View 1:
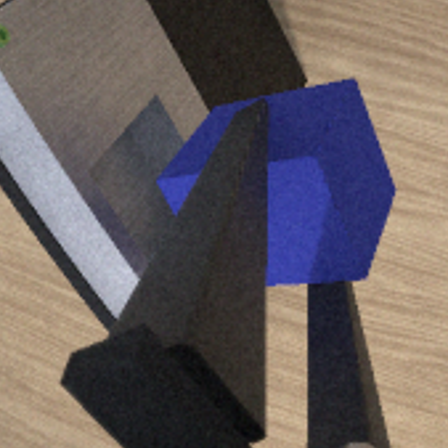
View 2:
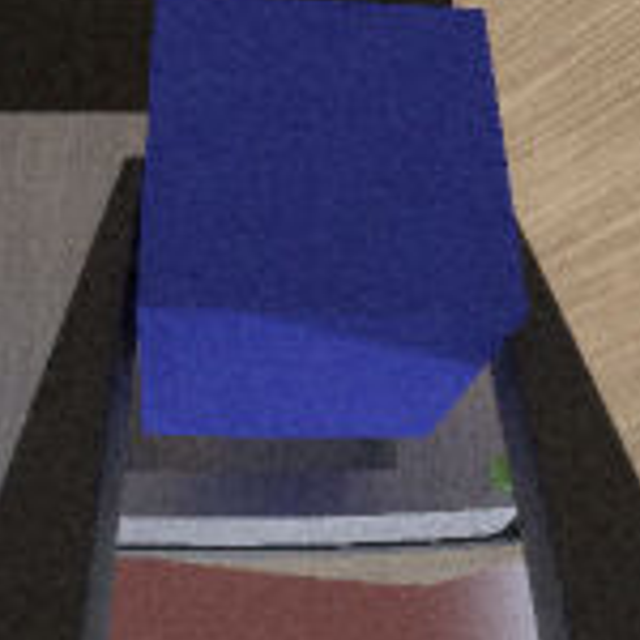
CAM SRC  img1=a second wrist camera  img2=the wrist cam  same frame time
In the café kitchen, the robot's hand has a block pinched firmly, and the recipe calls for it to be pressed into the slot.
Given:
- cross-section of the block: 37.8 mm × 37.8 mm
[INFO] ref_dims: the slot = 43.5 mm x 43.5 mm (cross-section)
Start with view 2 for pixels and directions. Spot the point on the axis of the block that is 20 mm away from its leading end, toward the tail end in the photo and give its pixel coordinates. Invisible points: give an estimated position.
[300, 248]

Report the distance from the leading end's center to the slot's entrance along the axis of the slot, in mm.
18.4

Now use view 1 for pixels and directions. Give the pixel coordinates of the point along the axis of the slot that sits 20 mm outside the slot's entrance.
[214, 174]

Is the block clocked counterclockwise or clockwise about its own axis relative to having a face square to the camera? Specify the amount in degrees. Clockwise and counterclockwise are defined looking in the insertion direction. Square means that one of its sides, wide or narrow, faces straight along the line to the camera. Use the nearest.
32° counterclockwise

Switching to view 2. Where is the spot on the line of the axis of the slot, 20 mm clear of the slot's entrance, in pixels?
[247, 284]

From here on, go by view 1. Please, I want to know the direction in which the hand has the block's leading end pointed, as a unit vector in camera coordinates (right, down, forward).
[-0.88, 0.14, 0.46]

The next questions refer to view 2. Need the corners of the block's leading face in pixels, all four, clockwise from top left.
[153, 183], [407, 192], [426, 436], [142, 433]

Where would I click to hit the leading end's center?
[284, 307]

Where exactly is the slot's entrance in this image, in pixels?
[248, 338]

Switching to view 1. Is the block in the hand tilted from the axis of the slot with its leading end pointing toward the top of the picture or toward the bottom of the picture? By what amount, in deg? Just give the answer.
5° up

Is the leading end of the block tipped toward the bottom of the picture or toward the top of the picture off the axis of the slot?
up

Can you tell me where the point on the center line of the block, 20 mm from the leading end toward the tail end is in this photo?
[274, 187]

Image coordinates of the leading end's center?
[214, 195]

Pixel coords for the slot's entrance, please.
[161, 188]

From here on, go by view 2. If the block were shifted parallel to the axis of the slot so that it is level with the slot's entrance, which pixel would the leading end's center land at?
[280, 355]

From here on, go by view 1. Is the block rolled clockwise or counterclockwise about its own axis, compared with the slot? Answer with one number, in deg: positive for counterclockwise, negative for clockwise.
0

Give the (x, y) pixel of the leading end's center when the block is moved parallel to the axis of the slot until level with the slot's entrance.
[165, 207]

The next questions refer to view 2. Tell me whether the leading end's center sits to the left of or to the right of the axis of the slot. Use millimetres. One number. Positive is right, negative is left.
5.1
